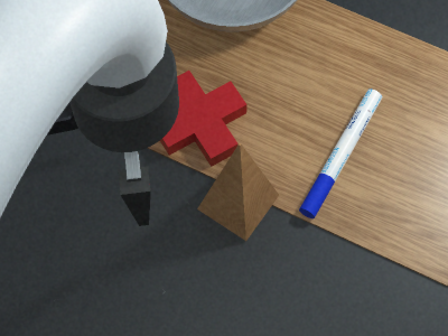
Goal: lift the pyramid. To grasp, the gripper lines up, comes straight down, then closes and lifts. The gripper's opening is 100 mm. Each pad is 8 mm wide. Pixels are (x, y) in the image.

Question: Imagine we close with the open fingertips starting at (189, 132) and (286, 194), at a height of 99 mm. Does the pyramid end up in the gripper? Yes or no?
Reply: Yes
